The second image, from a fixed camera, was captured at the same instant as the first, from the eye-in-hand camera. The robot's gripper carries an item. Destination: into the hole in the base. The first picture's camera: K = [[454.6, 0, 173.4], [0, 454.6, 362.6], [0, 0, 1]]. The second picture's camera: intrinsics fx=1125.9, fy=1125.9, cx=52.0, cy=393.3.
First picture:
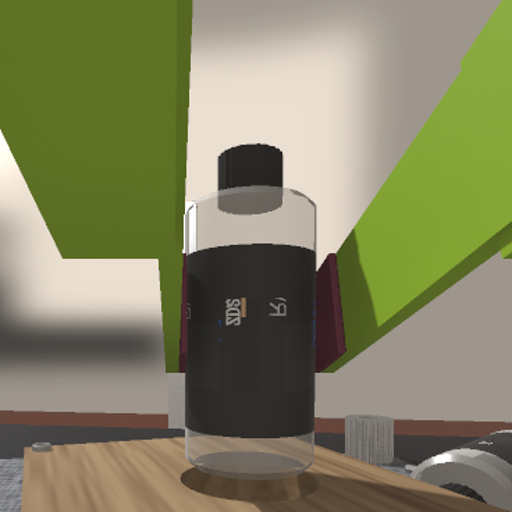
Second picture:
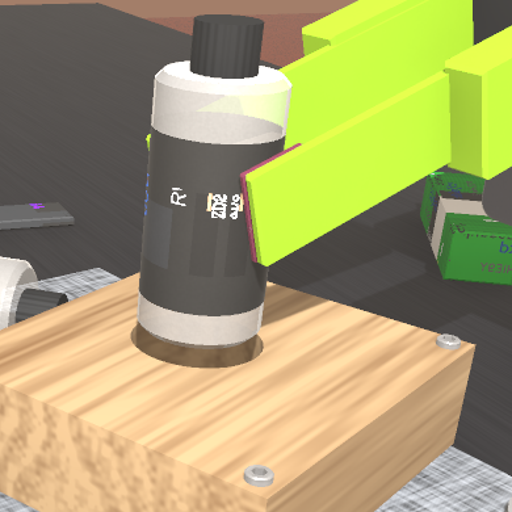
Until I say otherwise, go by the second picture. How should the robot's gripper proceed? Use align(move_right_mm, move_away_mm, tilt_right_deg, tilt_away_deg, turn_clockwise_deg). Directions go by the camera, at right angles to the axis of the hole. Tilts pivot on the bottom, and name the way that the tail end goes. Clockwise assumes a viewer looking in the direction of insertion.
align(0.1, 0.1, 0, 0, 0)
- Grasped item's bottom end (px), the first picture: (248, 463)
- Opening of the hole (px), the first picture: (248, 478)
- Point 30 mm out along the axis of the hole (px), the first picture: (248, 363)
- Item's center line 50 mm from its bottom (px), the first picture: (249, 269)
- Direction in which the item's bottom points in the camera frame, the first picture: [0.00, 1.00, 0.04]
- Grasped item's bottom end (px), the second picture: (197, 326)
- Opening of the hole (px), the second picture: (196, 339)
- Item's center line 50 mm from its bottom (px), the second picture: (216, 139)
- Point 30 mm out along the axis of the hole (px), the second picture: (207, 232)
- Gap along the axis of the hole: 3.9 mm
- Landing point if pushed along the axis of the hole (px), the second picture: (196, 339)
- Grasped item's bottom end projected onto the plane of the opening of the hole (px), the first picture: (248, 478)
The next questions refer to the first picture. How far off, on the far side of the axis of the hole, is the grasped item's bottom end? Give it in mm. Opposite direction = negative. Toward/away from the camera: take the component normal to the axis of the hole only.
0.1
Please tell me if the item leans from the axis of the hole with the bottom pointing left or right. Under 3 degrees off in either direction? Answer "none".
none
